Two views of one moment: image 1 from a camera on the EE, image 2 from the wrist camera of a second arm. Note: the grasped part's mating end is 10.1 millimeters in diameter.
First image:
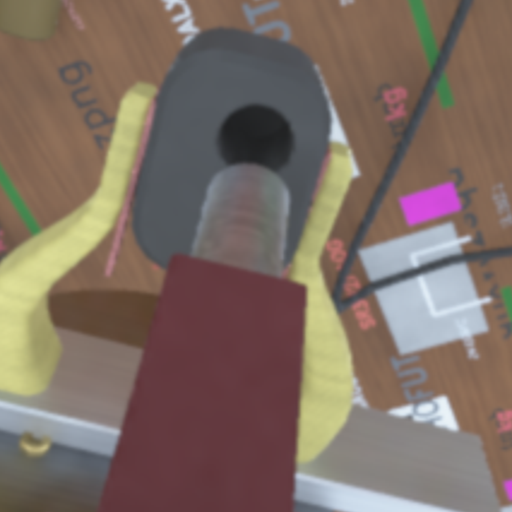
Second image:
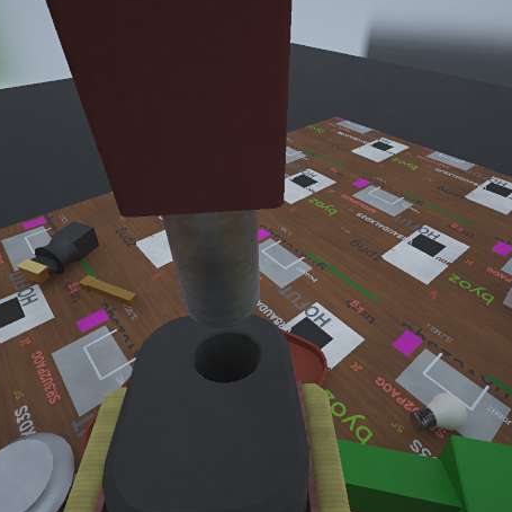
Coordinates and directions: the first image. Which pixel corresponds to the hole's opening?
[255, 142]
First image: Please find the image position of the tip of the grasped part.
[248, 196]
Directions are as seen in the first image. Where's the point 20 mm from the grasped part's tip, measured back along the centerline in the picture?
[227, 311]
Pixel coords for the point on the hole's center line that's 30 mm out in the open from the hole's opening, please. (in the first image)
[254, 226]
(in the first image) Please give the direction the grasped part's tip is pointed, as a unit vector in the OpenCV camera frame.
[0.07, -0.56, 0.83]
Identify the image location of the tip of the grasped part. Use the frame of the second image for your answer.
[222, 296]
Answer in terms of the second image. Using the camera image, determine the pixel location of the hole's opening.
[227, 354]
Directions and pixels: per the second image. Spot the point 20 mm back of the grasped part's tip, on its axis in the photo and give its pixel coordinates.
[205, 172]
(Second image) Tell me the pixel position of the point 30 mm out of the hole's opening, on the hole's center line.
[215, 169]
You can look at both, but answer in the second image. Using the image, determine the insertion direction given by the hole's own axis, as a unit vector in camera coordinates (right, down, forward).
[0.01, 0.91, 0.42]
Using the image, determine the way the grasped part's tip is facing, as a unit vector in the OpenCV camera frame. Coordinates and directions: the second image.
[0.01, 0.74, 0.67]
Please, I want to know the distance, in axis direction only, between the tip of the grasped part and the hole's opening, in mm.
13
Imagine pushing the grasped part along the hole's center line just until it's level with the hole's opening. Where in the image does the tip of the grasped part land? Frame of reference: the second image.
[226, 369]
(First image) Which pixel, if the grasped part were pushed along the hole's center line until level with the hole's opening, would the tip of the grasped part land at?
[250, 162]
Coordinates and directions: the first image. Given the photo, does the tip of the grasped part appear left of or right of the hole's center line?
left
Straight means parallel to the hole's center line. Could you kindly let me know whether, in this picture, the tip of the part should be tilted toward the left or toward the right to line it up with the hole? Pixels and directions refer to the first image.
The tip should be tilted toward the left.
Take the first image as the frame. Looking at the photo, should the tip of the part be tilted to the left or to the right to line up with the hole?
To the left.
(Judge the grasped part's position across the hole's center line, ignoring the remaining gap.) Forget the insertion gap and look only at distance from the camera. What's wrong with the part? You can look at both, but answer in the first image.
Too far from the camera.
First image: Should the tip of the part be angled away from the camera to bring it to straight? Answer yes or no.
yes
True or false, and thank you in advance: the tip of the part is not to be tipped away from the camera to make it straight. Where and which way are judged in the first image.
False
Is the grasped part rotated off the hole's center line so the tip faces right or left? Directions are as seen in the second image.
right
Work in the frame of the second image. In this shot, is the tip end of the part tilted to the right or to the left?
It's tilted to the right.
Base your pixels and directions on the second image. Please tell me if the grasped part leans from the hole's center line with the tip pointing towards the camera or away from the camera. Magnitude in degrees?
17° away
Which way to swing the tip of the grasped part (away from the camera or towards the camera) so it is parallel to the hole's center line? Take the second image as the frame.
towards
